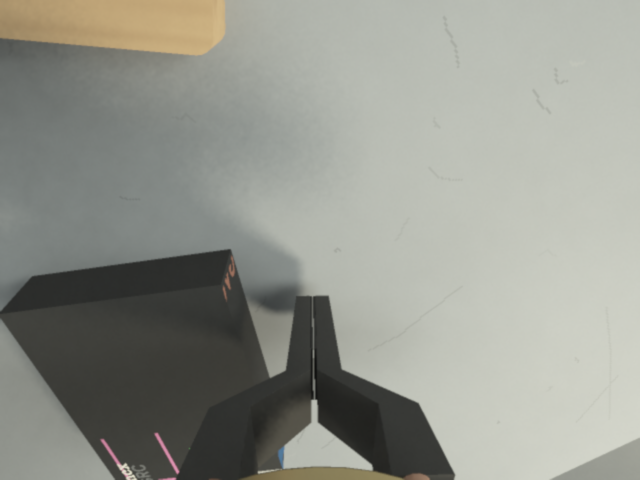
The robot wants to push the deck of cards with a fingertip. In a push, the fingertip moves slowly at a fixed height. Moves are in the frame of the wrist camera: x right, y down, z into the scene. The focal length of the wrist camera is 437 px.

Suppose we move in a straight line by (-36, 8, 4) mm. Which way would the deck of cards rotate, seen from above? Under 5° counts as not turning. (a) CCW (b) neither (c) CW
a
